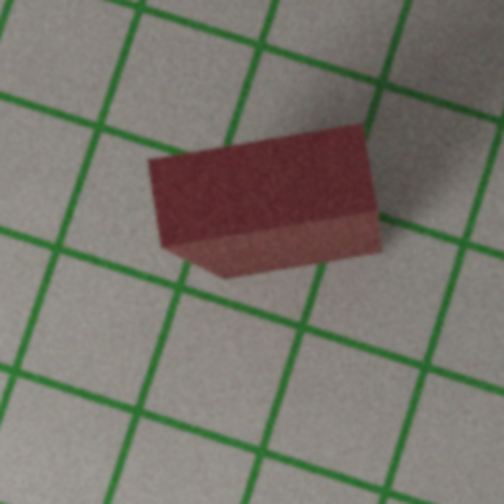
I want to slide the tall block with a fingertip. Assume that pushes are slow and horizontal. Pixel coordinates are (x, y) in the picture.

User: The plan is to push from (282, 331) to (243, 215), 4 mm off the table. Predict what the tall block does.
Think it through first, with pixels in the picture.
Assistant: In the picture, it goes mostly up.
The center of mass is at (282, 213). Projected to the push's height, it's at (297, 232).
The push's line passes left of the center of mass.
Pushing up, left of the center of mass, turns it clockwise.
Answer: It slides, and turns clockwise by about 30° (seen from above).
